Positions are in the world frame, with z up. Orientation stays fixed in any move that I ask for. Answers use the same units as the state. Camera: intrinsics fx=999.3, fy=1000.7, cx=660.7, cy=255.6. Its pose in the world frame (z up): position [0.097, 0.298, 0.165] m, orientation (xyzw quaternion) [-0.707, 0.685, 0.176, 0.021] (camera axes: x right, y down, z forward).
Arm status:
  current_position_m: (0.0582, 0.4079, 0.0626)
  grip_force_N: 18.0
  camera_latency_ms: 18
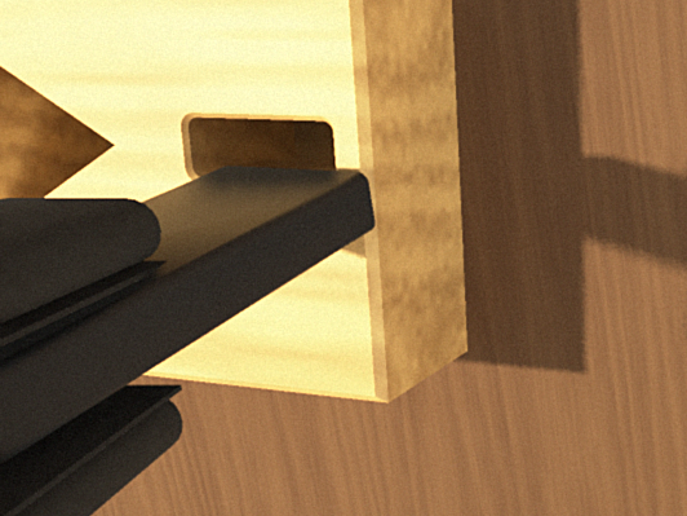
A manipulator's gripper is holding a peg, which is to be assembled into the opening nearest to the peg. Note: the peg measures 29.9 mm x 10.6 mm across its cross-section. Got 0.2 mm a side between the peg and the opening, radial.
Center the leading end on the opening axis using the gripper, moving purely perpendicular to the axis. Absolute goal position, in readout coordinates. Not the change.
(0.0656, 0.4174, 0.0626)
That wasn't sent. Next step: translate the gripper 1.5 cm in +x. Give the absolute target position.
(0.0732, 0.4079, 0.0626)
